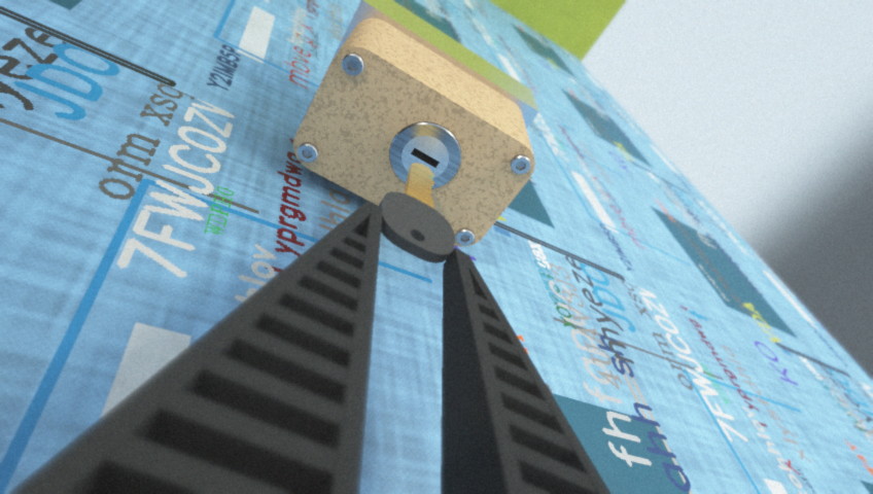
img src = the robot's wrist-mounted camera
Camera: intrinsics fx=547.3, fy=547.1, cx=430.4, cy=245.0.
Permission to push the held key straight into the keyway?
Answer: Yes. It's lined up and straight, so guide it straight in.
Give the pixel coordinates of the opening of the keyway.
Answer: [425, 157]
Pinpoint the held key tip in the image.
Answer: [423, 168]
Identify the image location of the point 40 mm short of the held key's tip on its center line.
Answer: [414, 242]
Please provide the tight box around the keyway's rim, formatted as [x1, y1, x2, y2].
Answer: [410, 147, 439, 168]
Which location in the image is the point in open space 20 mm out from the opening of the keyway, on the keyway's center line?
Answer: [421, 188]
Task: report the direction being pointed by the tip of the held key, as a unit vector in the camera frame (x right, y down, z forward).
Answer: [0.04, -0.55, 0.83]
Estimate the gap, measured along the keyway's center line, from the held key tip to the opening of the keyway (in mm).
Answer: 7 mm
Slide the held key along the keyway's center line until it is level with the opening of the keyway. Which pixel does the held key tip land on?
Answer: [424, 158]
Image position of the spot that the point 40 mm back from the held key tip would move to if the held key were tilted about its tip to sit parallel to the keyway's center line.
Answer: [414, 243]
